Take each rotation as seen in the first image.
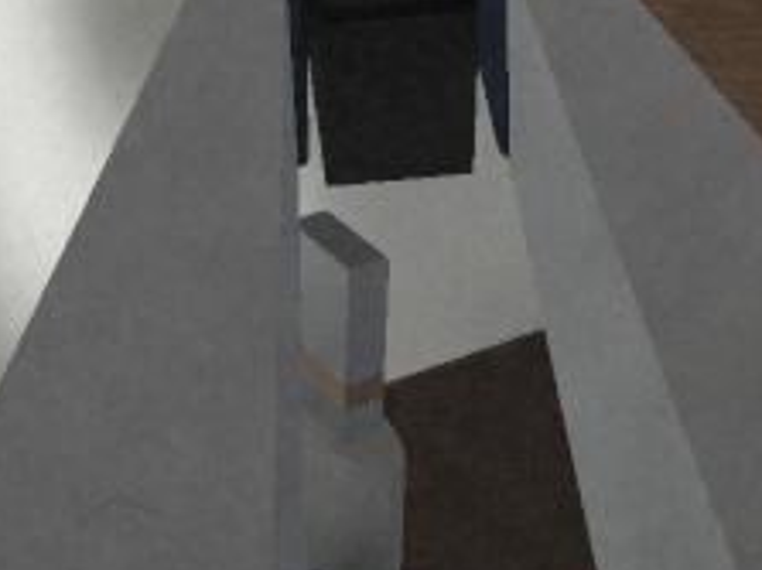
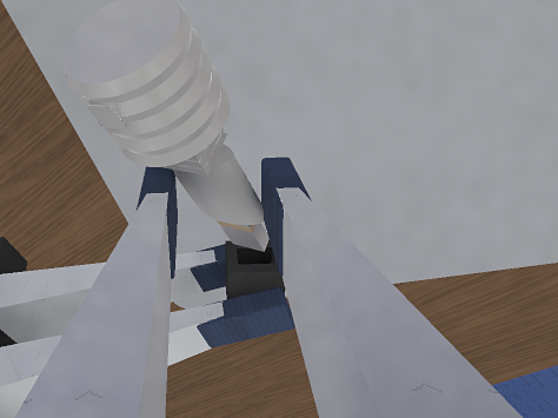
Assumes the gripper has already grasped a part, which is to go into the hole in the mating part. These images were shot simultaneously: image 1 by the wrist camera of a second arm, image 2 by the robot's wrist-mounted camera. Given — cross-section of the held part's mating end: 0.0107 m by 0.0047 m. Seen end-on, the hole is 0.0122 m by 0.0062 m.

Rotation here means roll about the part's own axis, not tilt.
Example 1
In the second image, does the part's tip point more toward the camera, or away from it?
away
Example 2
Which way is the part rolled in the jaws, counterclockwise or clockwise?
counterclockwise
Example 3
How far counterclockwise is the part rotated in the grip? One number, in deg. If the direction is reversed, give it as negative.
27
